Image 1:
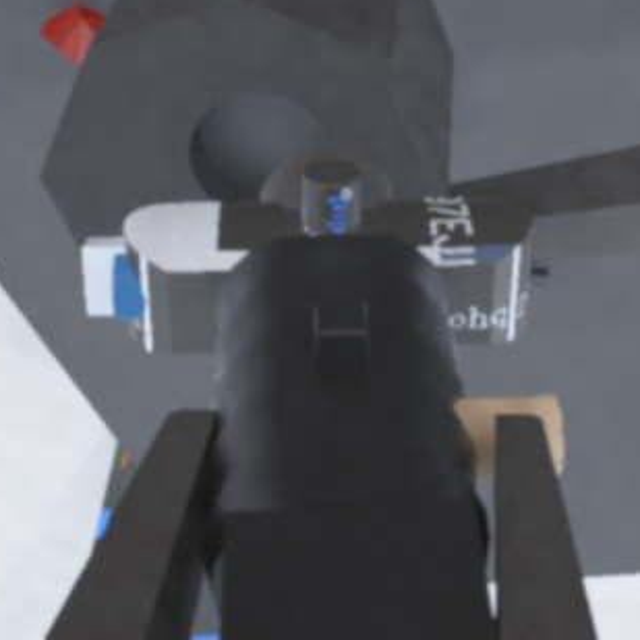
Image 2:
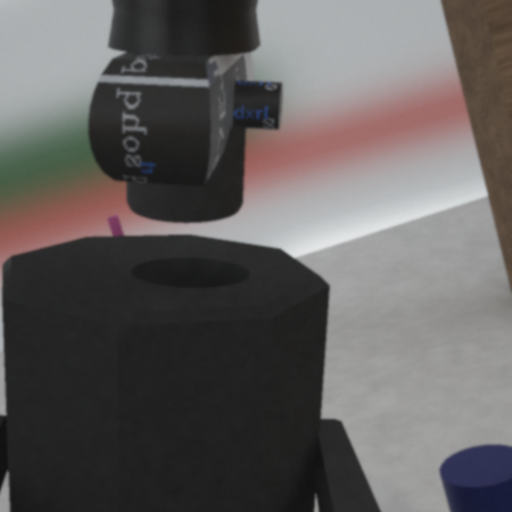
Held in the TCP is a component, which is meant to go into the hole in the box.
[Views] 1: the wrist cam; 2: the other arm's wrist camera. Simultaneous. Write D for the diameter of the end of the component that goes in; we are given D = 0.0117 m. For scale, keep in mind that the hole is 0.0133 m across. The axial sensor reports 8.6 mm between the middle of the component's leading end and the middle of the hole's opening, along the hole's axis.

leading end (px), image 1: (327, 205)
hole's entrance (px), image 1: (261, 157)
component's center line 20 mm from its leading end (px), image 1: (335, 341)
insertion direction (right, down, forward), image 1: [0.01, -0.47, 0.88]
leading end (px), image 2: (184, 206)
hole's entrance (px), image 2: (190, 271)
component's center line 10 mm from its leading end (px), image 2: (186, 106)
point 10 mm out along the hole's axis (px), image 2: (192, 182)
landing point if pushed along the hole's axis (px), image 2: (183, 288)
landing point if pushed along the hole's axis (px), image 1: (335, 157)
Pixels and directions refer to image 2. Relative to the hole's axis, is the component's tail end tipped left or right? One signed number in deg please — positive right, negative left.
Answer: -1
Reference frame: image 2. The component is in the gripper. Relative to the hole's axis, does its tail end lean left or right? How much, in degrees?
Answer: 1° left
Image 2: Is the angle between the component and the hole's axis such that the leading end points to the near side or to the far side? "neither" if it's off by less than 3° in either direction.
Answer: far side
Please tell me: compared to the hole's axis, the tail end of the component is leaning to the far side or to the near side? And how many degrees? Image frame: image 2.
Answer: 7° to the near side
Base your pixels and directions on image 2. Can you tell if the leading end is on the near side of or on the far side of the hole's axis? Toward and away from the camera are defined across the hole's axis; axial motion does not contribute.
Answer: near side
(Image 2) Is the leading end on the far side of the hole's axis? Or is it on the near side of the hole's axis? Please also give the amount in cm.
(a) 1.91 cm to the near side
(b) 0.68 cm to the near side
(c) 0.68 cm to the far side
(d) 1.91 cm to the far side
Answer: b
